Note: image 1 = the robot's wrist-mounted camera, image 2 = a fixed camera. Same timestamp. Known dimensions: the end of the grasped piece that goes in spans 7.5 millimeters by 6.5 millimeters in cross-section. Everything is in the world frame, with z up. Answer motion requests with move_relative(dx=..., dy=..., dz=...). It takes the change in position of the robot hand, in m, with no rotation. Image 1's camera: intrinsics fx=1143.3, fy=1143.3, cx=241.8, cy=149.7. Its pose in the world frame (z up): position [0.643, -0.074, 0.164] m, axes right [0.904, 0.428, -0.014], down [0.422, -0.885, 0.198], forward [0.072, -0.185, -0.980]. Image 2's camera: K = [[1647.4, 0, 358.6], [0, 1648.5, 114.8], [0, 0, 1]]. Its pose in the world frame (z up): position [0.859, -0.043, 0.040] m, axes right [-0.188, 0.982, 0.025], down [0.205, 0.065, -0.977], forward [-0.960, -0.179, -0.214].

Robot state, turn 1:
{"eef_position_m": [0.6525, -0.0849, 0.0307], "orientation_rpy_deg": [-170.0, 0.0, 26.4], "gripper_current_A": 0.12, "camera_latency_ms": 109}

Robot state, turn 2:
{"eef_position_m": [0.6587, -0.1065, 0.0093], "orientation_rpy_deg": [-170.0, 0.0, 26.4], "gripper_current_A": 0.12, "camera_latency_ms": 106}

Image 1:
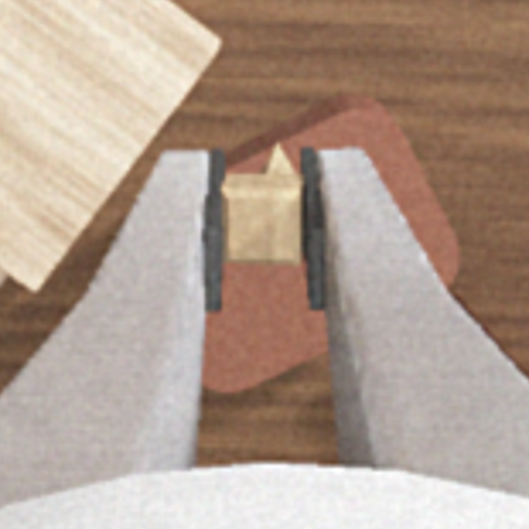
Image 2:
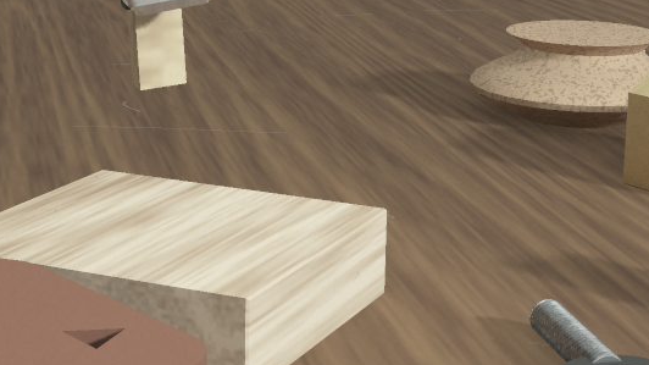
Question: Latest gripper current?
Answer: 0.12 A
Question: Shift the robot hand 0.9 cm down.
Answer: move_relative(dx=0.0000, dy=0.0000, dz=-0.0090)
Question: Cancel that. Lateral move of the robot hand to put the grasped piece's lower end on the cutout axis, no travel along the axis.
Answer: move_relative(dx=0.0114, dy=-0.0041, dz=0.0000)
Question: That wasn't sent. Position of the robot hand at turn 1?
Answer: [0.6525, -0.0849, 0.0307]
